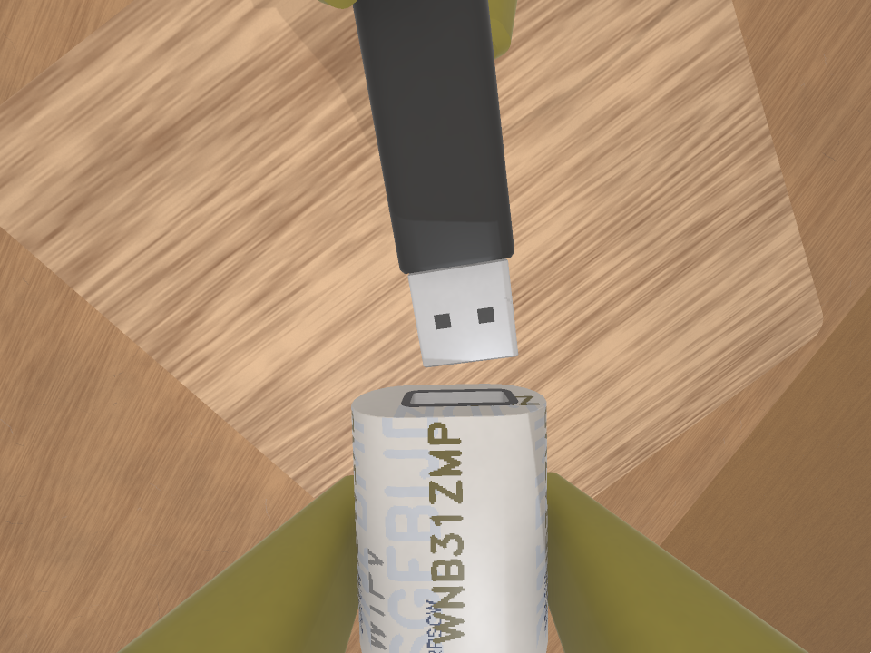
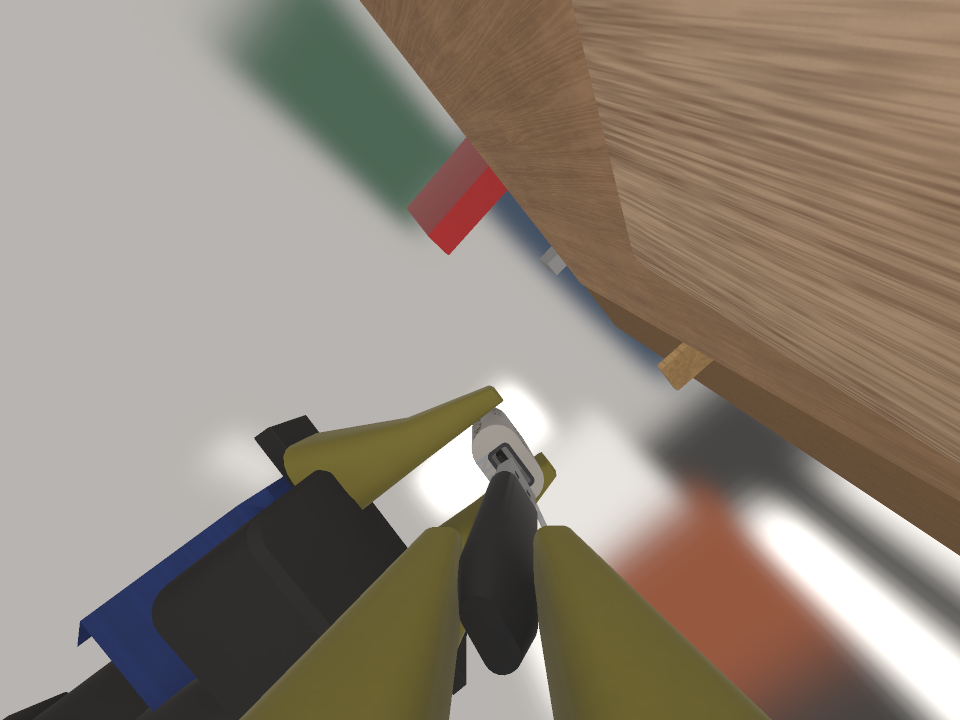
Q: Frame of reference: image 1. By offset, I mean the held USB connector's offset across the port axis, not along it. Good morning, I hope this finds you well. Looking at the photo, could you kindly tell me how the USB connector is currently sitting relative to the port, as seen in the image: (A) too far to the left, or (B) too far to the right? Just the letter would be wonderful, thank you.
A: B

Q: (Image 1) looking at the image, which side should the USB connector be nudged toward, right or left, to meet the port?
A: left

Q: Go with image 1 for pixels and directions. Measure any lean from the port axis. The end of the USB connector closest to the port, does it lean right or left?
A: It leans right.

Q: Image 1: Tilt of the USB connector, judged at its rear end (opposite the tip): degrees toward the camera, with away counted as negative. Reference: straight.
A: 8.6°

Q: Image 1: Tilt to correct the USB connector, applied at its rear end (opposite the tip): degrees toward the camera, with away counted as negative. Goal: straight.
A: -8.6°

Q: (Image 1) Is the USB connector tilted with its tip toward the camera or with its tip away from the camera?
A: It's tilted 8.6° with its tip away from the camera.
